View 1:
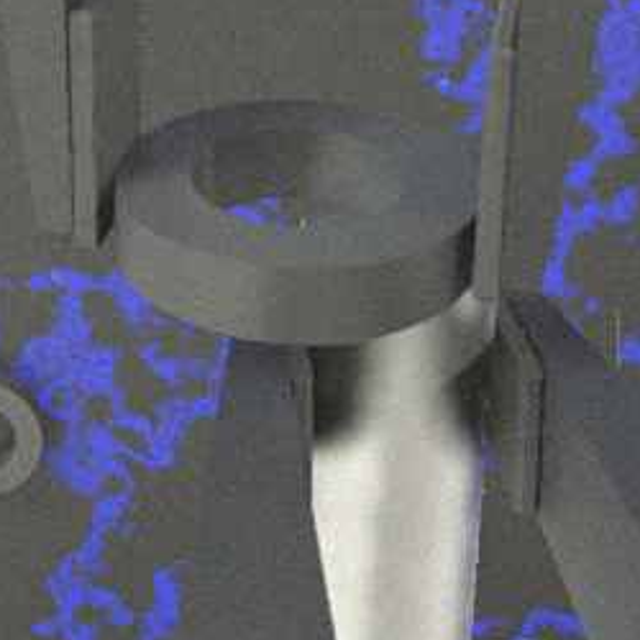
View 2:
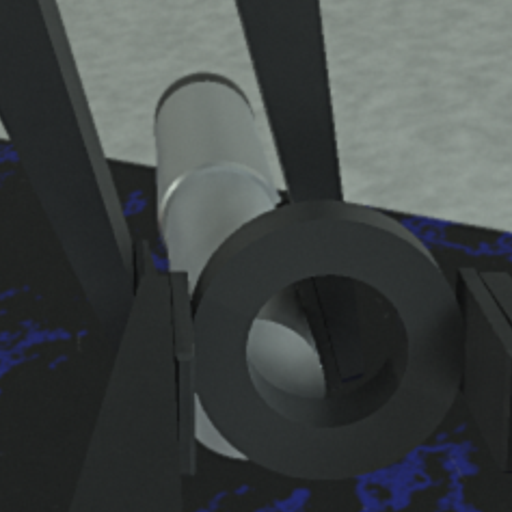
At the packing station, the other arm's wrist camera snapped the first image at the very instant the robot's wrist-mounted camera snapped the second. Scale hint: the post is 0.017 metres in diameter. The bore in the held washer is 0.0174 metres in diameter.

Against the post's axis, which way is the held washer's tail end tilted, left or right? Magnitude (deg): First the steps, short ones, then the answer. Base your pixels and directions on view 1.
Leading end at [296, 247]
10 mm back along its center line: [298, 137]
If it were straight, that would be at [298, 137]
The difference has a component of 0.0 px right
At about 12.49 px/mm, that's 0.0 / 12.49 = 0.0 mm
Its tail end leans asin(0.0 / 10) = 0° that way
Final answer: 0°
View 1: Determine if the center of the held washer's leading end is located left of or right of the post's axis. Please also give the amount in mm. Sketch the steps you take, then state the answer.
Leading end at [296, 247], post at [401, 216]
Gap along the axis ≈ 0.2 mm
Pushed straight on, it lands at [296, 249]
Its miss has a component of 103.8 px left
Scale that way ≈ 11.95 px/mm
Offset = 103.8 / 11.95 = 8.7 mm
Final answer: Left, 8.7 mm
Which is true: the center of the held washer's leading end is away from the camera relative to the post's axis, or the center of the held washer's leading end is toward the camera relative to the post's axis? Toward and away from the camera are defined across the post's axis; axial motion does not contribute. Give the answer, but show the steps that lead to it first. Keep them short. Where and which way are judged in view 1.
View 1: leading end at [296, 247], post at [401, 216]
View 2: leading end at [319, 326], post at [250, 389]
Let g be the gap along the axis, d the offset away from view 1's camera, and s the offset to the right in view 1
s ≈ -8.7 mm
In view 1 it looks -3.1 mm out along the axis: 0.88 g + 0.48 d + 0.02 s = -3.1
In view 2 it looks -5.5 mm out along the axis: 0.45 g + 0.89 d - 0.02 s = -5.5
Solving: g = 0.2 mm, d = -6.5 mm
Final answer: Toward
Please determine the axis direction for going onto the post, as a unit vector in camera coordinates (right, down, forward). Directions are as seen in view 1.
[0.01, 0.93, 0.36]
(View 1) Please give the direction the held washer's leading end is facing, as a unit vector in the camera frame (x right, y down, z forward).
[0.01, 0.93, 0.36]
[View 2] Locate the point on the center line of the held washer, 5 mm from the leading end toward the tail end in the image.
[325, 345]
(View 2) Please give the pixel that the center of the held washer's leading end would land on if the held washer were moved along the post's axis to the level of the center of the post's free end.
[319, 325]
